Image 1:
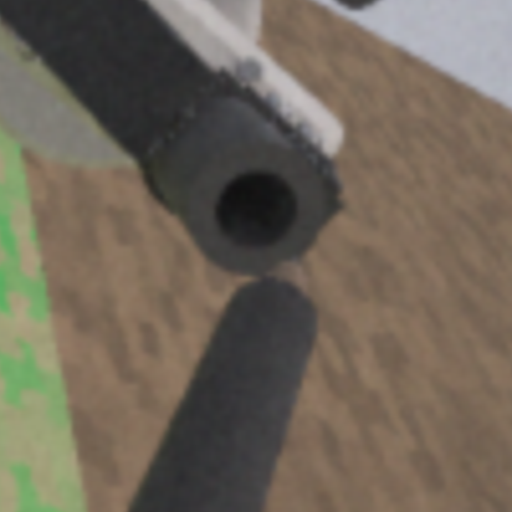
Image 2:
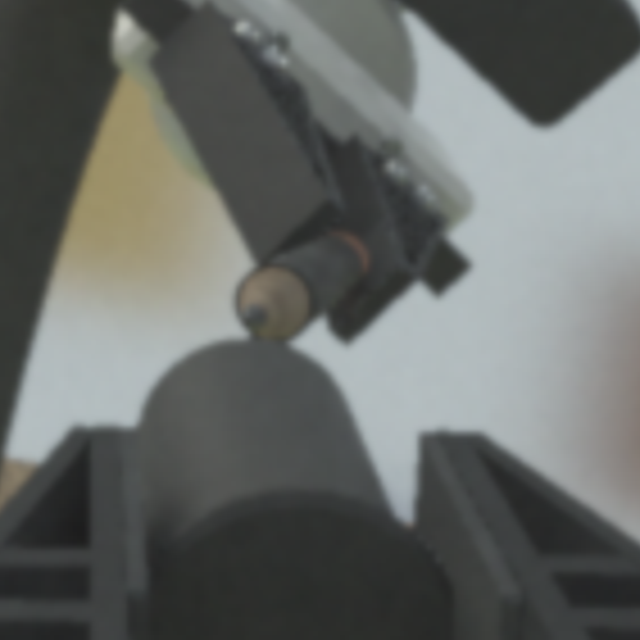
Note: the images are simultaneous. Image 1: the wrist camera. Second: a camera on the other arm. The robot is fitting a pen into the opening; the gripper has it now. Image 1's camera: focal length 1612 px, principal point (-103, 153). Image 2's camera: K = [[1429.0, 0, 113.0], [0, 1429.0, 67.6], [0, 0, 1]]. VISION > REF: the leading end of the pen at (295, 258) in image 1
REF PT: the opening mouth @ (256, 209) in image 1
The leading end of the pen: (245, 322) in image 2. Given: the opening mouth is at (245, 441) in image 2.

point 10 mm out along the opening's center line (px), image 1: (275, 232)
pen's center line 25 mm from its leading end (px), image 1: (265, 334)
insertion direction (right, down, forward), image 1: [-0.02, -0.25, 0.97]
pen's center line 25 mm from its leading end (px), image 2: (278, 300)
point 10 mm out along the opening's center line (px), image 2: (233, 391)
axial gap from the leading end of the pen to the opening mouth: 27 mm
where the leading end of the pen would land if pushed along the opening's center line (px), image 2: (279, 438)
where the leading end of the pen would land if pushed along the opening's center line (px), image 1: (242, 194)
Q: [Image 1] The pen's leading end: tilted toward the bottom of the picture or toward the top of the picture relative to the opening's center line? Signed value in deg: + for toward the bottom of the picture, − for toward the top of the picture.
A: -0.4
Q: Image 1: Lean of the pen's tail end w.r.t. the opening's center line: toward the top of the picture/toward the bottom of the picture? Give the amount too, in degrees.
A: down, 0.4°
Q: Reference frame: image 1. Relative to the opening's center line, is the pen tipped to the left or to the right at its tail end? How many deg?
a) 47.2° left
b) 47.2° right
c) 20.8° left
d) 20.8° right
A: c
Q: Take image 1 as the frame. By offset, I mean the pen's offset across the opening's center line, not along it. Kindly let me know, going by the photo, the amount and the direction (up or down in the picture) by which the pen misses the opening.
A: Up, 2 mm
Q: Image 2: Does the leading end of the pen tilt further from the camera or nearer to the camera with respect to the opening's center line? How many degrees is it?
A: nearer, 18.0°
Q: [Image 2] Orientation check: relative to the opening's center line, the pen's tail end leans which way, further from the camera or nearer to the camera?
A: further
